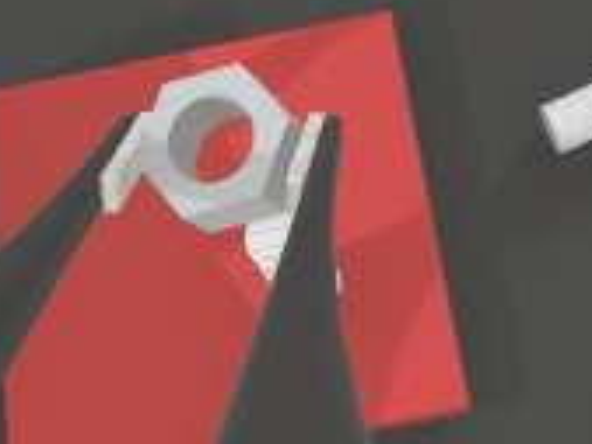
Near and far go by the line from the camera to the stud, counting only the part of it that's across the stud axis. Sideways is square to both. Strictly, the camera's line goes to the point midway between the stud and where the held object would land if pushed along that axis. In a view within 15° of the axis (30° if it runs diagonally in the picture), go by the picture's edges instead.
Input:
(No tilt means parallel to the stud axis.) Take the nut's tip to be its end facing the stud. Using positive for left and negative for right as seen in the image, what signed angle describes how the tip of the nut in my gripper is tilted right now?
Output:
-10°

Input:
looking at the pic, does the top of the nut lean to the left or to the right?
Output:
left

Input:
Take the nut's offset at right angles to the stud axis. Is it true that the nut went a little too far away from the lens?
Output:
No

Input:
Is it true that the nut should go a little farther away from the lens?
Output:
Yes
